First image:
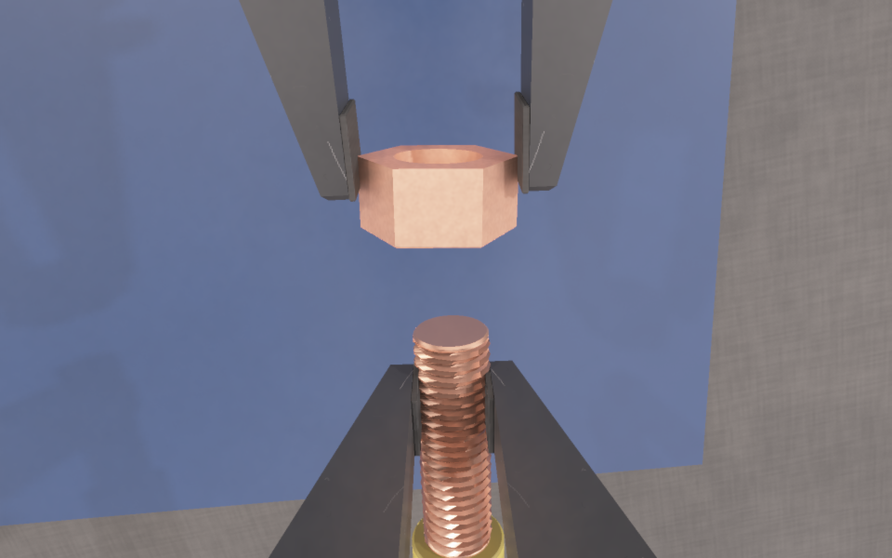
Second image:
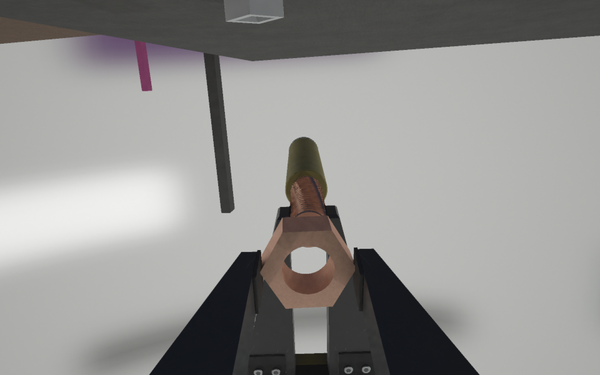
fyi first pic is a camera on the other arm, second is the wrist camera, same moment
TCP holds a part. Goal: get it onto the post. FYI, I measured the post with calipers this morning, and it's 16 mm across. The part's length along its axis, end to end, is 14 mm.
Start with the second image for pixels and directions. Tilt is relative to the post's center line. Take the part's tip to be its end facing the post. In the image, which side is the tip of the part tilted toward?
Left
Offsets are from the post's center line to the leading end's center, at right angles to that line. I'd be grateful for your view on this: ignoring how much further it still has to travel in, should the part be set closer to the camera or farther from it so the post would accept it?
farther
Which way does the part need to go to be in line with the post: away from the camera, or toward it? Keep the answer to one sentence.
It needs to go away from the camera.
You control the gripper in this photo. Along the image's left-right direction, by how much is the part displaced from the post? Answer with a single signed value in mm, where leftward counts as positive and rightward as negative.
+1.6 mm
